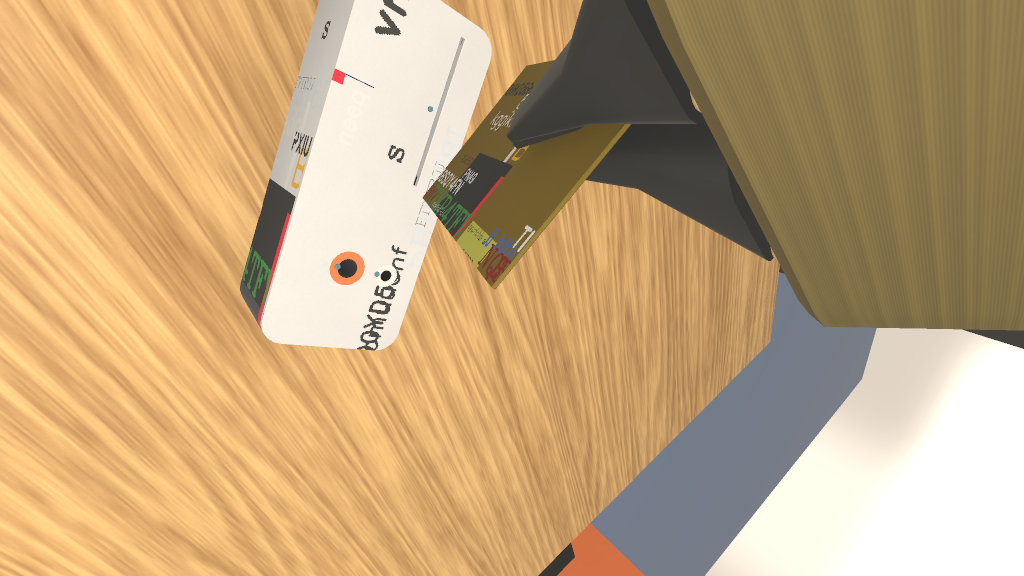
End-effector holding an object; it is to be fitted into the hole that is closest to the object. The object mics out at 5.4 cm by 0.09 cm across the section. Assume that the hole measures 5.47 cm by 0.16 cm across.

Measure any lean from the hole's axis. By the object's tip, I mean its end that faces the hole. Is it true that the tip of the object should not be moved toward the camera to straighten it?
No
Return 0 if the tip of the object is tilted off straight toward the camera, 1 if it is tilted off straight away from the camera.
1
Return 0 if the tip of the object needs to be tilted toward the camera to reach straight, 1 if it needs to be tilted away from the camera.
0
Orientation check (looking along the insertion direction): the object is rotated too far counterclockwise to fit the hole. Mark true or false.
False
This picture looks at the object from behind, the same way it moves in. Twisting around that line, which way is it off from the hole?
Clockwise.
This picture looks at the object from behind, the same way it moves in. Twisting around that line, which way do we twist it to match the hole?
Counterclockwise.
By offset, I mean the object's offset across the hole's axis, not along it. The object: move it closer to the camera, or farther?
Farther
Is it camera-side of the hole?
Yes.
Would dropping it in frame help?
No
